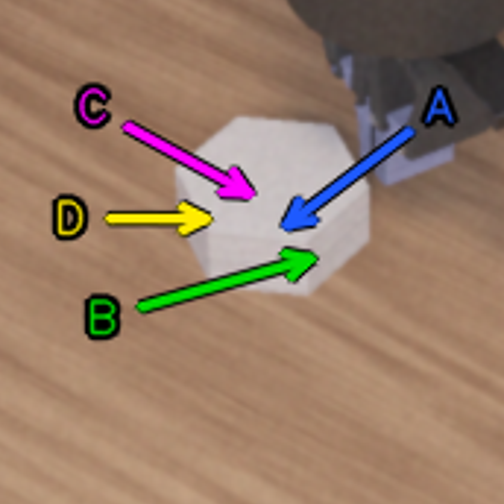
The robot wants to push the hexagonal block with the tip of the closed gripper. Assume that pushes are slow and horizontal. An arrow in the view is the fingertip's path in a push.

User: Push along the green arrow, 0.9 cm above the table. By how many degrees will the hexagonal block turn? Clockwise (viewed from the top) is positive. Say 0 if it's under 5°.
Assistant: -39
